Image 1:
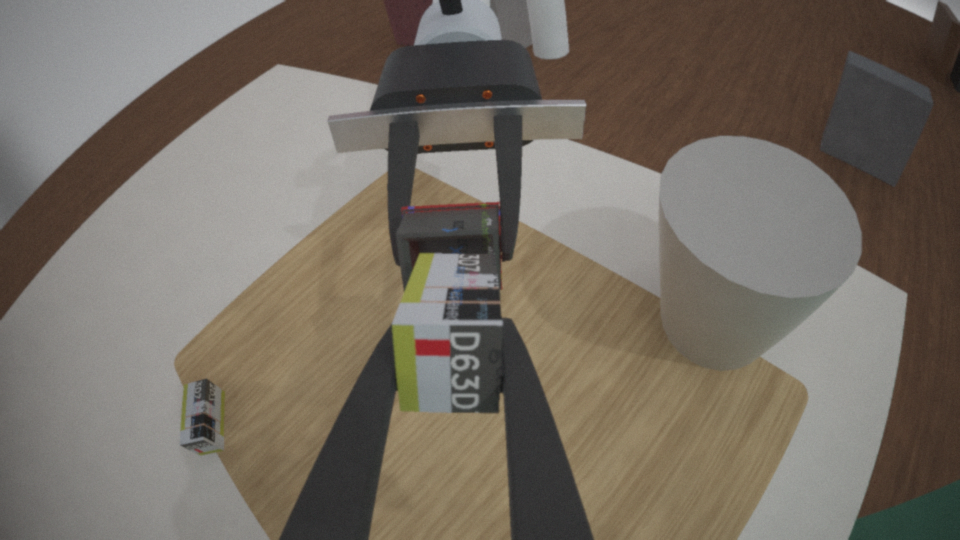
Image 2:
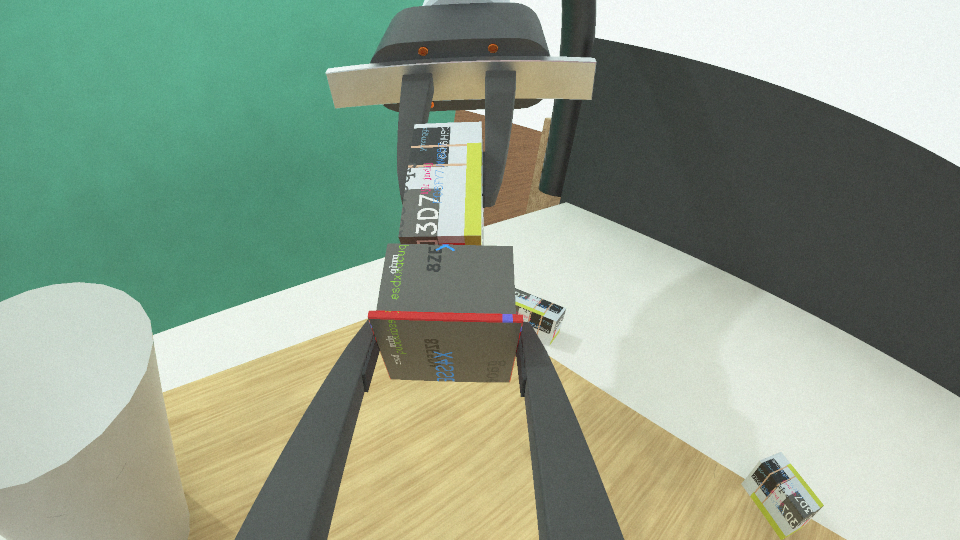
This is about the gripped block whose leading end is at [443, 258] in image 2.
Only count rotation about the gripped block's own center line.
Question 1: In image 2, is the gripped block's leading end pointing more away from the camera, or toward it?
toward
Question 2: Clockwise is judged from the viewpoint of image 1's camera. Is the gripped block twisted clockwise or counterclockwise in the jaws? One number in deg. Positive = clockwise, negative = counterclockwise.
0
